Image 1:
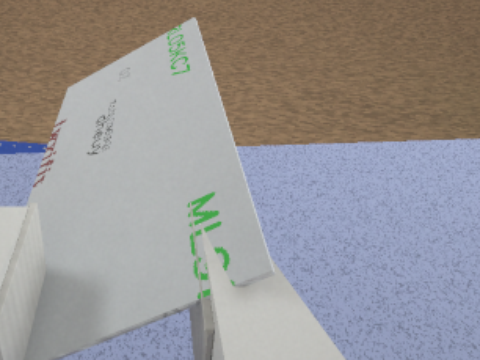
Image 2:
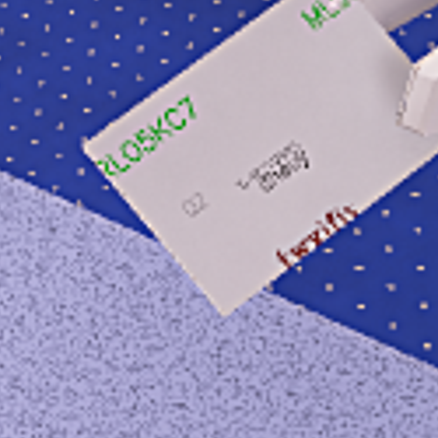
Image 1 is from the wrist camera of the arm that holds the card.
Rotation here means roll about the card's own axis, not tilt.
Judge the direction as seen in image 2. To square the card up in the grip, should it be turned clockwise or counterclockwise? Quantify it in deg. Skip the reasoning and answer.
32° counterclockwise
